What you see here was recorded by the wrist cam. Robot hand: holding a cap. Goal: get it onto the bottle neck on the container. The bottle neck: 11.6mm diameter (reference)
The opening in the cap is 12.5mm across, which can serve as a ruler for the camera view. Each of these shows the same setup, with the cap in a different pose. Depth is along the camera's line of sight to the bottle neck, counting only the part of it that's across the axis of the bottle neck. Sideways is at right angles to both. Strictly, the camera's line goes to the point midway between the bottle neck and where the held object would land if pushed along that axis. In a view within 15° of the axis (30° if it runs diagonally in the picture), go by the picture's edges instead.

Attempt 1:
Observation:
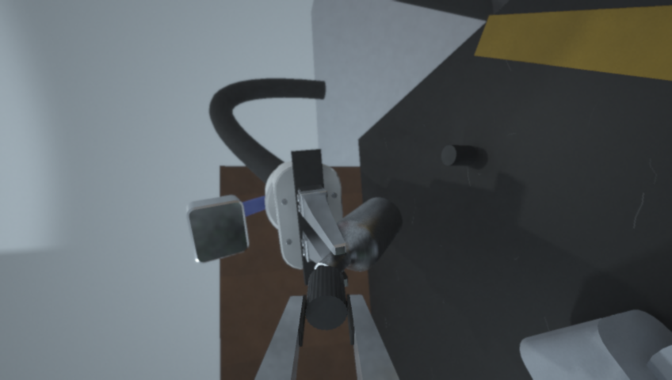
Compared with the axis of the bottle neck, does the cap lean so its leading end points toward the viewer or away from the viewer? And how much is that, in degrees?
Away, 22 degrees

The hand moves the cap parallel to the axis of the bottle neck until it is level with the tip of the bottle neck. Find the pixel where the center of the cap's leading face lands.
[332, 274]

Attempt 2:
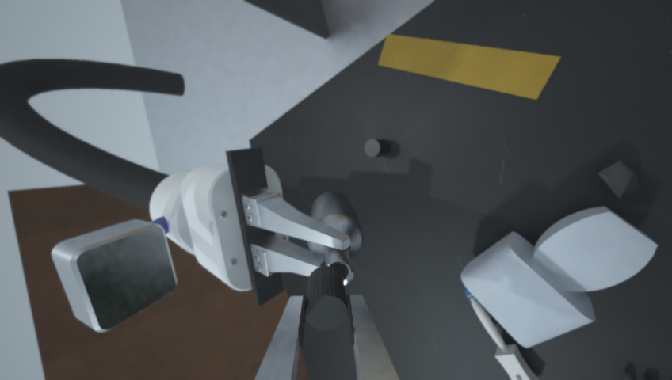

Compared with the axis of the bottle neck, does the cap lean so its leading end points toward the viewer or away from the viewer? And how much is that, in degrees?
0 degrees

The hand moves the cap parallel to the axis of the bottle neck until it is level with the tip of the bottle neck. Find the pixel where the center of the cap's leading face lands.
[326, 278]

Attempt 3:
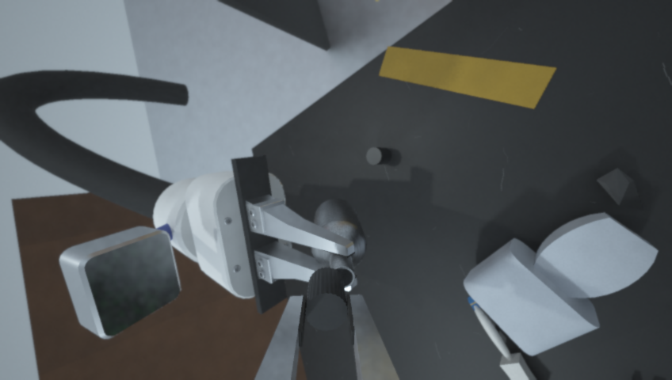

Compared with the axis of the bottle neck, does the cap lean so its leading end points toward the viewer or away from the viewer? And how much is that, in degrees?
Away, 3 degrees

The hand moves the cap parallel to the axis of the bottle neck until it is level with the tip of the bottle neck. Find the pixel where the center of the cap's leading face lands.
[326, 281]

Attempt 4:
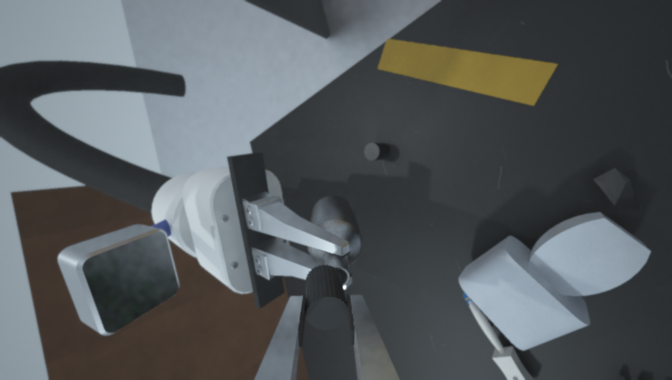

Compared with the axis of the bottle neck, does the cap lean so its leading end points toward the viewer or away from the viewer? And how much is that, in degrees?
Toward, 3 degrees

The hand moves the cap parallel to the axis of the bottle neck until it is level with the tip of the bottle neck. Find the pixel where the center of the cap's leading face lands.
[323, 275]

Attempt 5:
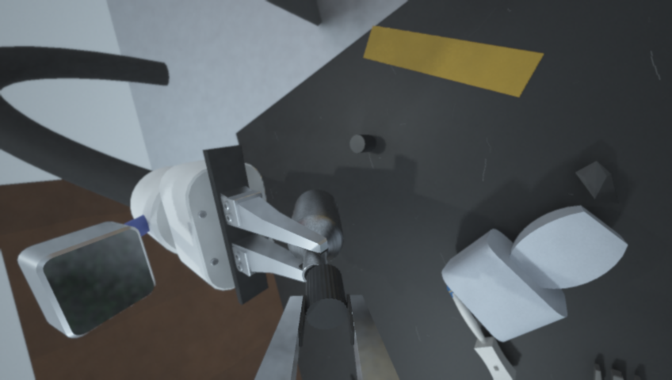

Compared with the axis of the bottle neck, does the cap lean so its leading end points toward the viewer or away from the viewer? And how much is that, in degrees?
Toward, 4 degrees

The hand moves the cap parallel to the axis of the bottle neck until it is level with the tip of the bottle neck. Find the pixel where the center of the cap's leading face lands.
[323, 276]
